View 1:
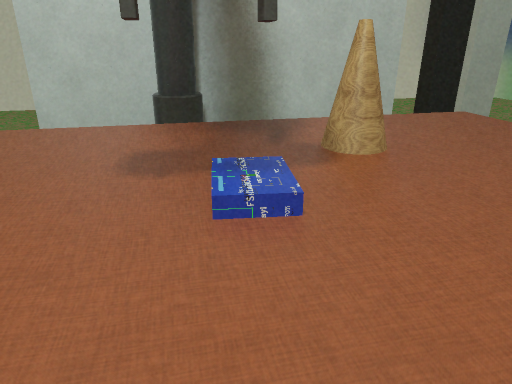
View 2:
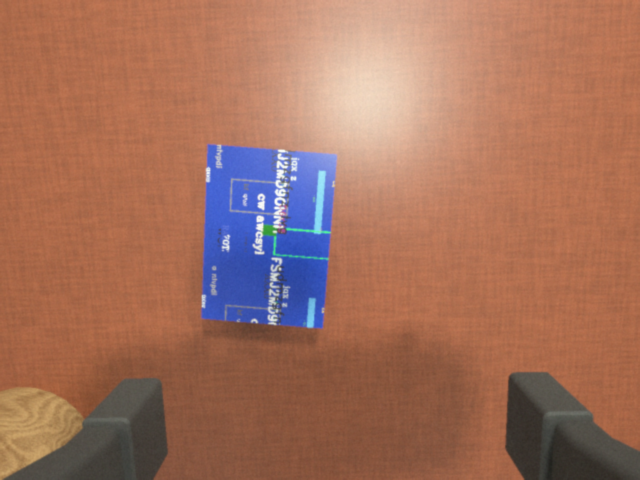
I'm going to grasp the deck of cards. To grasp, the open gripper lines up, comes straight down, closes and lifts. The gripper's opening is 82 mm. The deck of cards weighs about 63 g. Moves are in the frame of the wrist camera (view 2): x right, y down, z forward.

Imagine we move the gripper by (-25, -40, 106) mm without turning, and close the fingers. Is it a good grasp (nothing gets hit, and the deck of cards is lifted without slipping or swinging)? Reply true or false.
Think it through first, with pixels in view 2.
Open fingertips: (191, 247) and (360, 243)
Their height above the table: 8 mm
Way in: clear.
The fingers overlap it by 8 mm from their tips.
Width at the pads: 59 mm
Once gripped, the pads press on it about 5° from head-on.
Weight: about 63 g
Center of mass: (269, 236), 4 mm horizontally from the middle of where it's gripped
The pads can hold that.
Answer: true
